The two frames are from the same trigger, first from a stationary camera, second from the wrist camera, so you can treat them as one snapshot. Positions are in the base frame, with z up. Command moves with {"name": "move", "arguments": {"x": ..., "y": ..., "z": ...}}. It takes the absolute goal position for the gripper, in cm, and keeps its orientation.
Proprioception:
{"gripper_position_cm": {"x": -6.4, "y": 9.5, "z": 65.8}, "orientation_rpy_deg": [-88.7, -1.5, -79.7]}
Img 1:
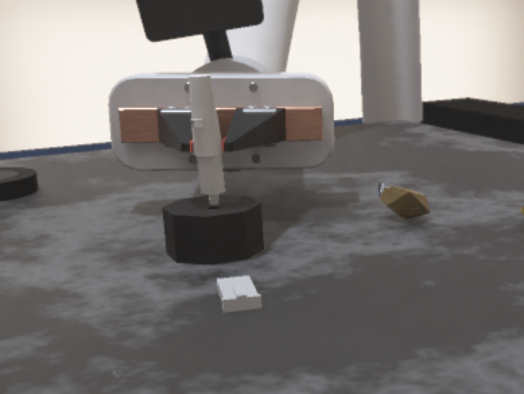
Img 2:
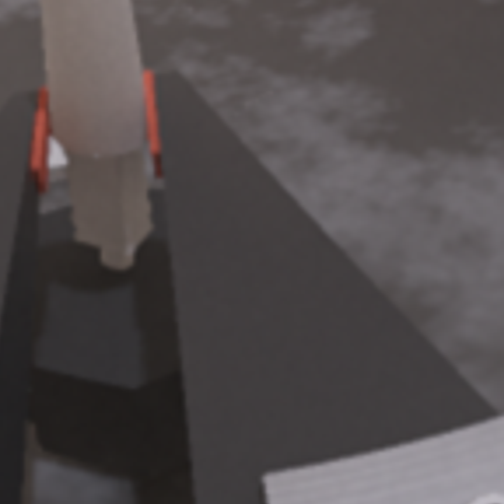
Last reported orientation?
[-88.7, -1.5, -79.7]
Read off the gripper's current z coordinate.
65.8
